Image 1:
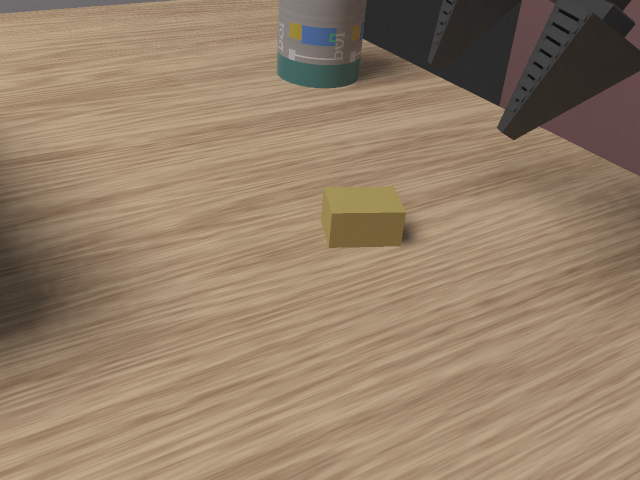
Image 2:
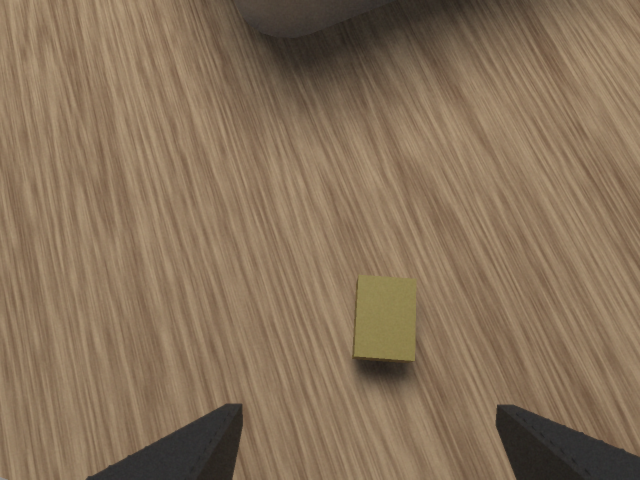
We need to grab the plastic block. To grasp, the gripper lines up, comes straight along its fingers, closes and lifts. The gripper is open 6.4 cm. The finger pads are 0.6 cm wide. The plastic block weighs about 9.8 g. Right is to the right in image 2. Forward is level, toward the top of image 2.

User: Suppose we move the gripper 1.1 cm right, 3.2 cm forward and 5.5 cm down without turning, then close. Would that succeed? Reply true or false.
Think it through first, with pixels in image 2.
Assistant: Open fingertips: (300, 317) and (467, 317)
Their height above the table: 1.0 cm
Way in: clear.
The fingers overlap it by 0.9 cm from their tips.
Width at the pads: 2.2 cm
Once gripped, the pads press on it head-on.
Weight: about 9.8 g
Center of mass: (383, 319)
The pads can hold that.
Answer: true

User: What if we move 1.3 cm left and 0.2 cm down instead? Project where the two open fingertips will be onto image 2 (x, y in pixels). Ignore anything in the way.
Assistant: (192, 413) and (441, 414)

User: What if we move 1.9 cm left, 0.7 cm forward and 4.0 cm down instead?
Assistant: (208, 385) and (397, 385)
